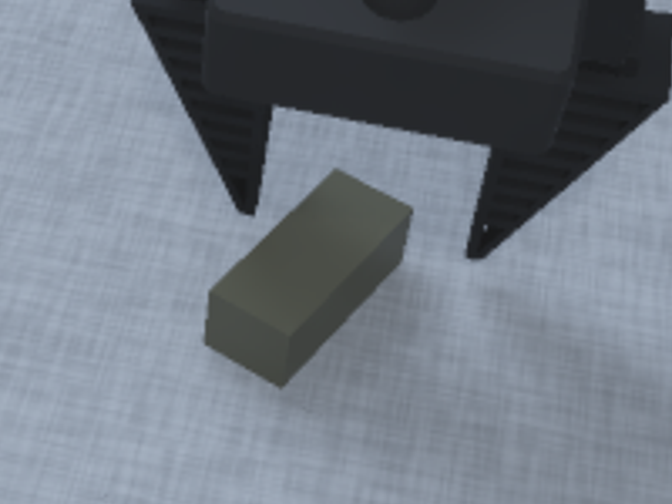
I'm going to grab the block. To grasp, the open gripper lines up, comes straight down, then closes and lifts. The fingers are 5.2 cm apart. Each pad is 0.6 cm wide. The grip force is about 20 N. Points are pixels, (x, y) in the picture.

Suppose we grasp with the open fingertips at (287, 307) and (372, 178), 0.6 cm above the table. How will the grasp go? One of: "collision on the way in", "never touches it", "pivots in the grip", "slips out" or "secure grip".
collision on the way in
